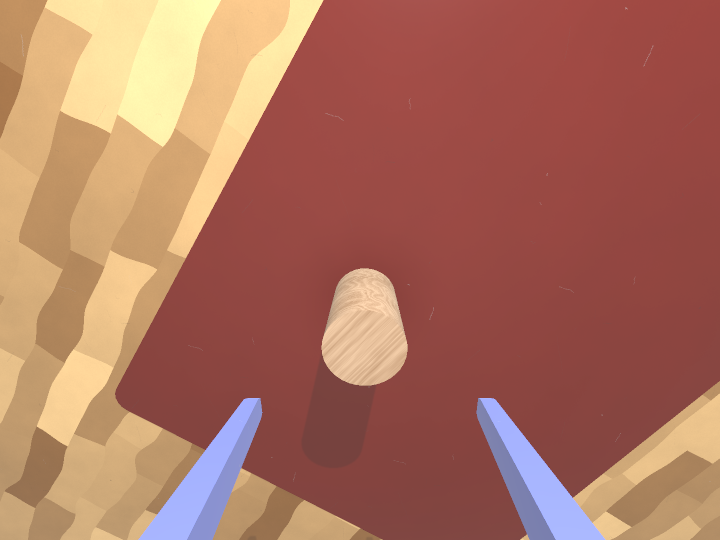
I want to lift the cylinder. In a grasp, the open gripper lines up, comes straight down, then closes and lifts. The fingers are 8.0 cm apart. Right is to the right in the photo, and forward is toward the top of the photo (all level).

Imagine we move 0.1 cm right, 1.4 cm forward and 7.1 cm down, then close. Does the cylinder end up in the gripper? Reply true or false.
false

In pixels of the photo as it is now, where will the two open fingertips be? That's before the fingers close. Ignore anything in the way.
(299, 297) and (438, 296)

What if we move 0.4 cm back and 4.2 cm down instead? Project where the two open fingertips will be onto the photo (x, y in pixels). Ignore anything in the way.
(288, 352) and (447, 351)

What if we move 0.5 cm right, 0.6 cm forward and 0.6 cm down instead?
(278, 382) and (488, 381)

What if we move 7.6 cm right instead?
(466, 408) and (688, 408)

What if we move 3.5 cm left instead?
(168, 404) and (381, 404)
